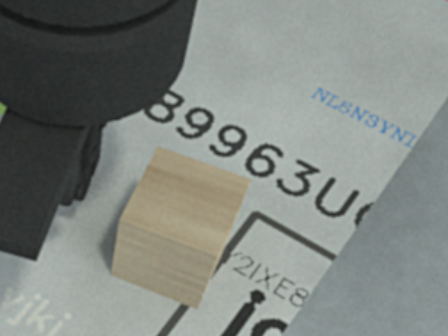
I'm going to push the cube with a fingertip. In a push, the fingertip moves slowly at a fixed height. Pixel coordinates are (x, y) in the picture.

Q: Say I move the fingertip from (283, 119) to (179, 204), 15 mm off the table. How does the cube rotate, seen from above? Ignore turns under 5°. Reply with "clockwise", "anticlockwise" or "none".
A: anticlockwise
